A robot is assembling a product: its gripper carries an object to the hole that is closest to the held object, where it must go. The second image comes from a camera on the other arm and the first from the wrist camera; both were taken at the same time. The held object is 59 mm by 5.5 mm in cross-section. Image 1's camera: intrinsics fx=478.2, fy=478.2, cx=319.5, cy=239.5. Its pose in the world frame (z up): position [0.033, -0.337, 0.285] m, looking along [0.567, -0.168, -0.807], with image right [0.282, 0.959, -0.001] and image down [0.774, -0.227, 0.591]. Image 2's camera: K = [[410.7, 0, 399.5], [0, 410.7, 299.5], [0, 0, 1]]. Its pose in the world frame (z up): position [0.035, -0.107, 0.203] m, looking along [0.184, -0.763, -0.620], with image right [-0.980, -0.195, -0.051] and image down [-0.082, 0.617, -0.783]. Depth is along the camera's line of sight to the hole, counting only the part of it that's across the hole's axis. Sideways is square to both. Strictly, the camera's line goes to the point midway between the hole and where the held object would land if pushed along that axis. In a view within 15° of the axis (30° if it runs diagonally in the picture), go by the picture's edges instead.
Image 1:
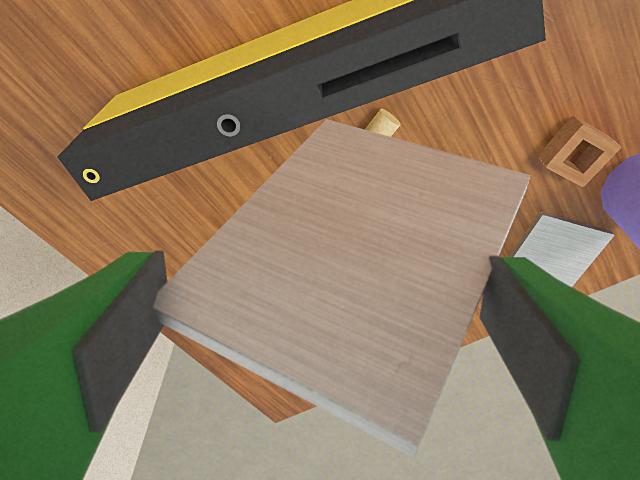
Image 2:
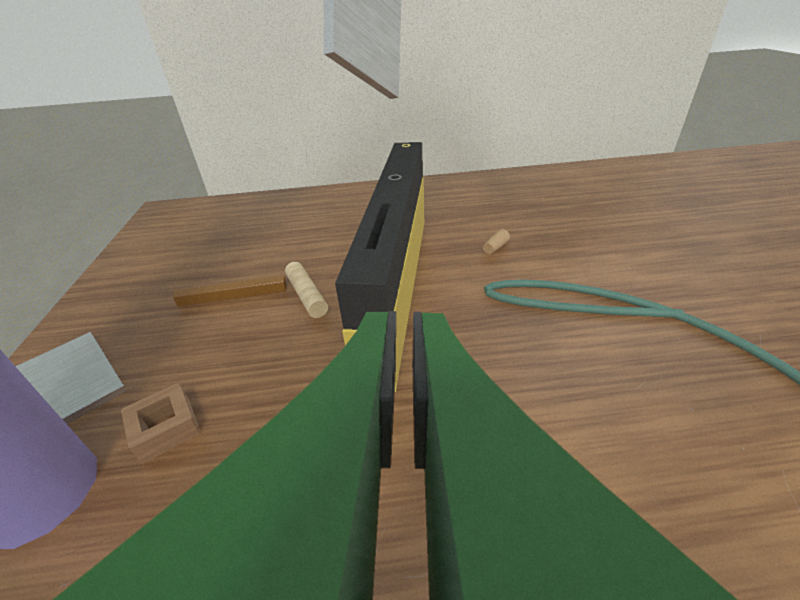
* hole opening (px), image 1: (387, 67)
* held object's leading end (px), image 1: (419, 152)
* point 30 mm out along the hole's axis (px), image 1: (396, 92)
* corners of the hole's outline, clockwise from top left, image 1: (317, 85), (457, 33), (459, 48), (322, 98)
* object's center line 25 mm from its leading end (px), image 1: (381, 207)
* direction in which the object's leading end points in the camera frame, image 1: [0.49, -0.65, 0.58]
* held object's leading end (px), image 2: (365, 78)
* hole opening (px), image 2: (378, 223)
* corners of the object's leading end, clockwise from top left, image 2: (323, 54), (333, 51), (398, 97), (390, 99)
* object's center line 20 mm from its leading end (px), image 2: (366, 35)
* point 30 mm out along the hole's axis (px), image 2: (374, 176)
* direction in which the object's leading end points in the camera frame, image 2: [-0.03, 0.99, 0.12]
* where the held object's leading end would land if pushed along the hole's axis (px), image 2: (378, 223)
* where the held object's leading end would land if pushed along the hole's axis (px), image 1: (387, 67)
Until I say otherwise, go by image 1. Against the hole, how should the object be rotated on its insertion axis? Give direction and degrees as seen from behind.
Anticlockwise 21°
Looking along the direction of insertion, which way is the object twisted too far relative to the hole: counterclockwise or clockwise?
clockwise
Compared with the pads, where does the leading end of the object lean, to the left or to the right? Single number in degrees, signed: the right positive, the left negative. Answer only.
29
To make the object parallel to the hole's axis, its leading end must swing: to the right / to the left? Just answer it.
left
